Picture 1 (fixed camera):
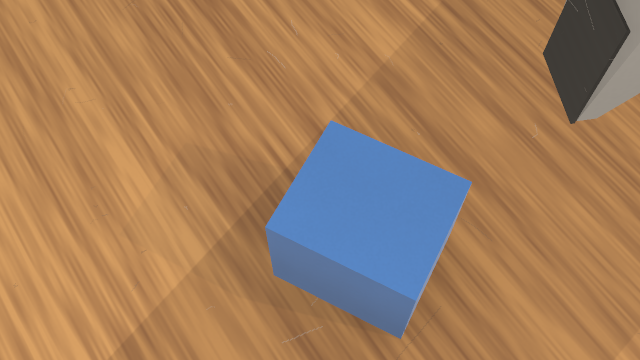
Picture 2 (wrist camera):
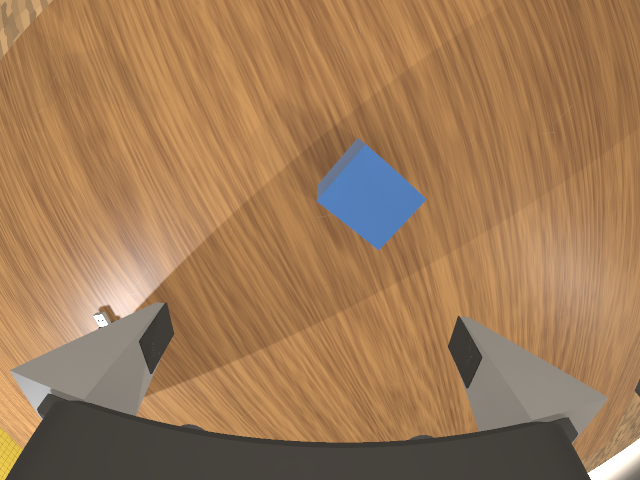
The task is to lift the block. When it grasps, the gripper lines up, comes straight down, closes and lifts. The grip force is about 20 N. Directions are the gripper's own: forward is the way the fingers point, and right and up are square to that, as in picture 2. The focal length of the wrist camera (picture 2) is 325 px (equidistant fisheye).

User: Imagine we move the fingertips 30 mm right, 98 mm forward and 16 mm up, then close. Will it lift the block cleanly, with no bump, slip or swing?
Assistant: Yes.
